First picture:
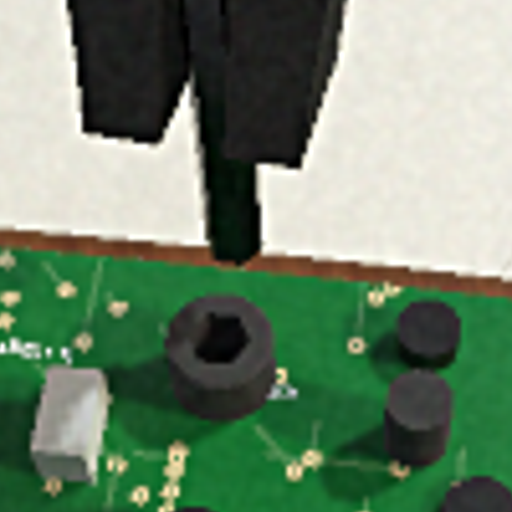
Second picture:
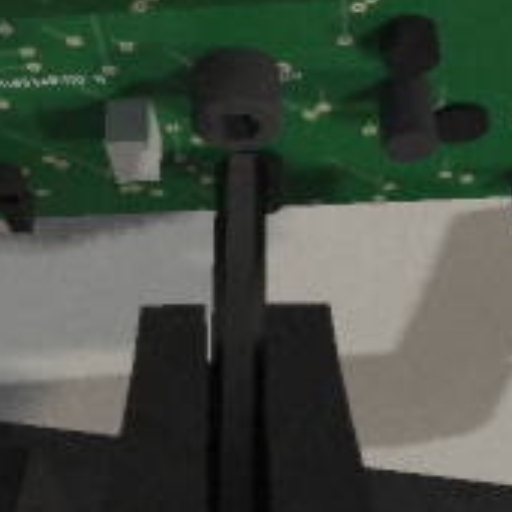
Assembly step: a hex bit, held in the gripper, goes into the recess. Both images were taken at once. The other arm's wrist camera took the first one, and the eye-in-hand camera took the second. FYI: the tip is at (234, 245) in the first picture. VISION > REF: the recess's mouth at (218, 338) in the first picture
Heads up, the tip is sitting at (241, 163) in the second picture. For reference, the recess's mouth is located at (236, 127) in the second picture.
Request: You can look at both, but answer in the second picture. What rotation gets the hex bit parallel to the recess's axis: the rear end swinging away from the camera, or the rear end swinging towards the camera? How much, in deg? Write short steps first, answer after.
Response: If it were straight, the hex bit would be seen about 59° from end-on
It's seen about 55° from end-on
Its rear end leans 59 - 55 = 4° towards the camera, so its tip points away from the camera
Answer: Away, 4 degrees
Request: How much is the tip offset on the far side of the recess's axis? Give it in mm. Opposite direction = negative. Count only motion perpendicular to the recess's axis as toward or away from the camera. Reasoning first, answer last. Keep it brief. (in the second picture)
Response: The second picture: tip at (241, 163), recess at (236, 127)
The first picture: tip at (234, 245), recess at (218, 338)
Let g be the gap along the axis, d the offset away from the second picture's camera, and s the offset to the right in the second picture
s ≈ 0.6 mm
In the second picture it looks 3.7 mm out along the axis: 0.84 g + 0.55 d = 3.7
In the first picture it looks 8.0 mm out along the axis: 0.49 g - 0.82 d - 0.3 s = 8.0
Solving: g = 7.9 mm, d = -5.3 mm
Answer: -5.3
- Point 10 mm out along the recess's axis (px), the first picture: (211, 282)
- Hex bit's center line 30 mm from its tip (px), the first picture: (213, 11)
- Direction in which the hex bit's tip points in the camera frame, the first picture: [0.02, 0.47, 0.88]
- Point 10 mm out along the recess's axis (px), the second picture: (236, 207)
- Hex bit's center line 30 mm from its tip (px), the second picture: (237, 442)
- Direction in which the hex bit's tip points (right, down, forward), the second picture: [0.03, -0.84, 0.54]
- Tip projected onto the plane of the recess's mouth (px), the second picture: (241, 99)
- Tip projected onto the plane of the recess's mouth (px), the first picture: (238, 290)
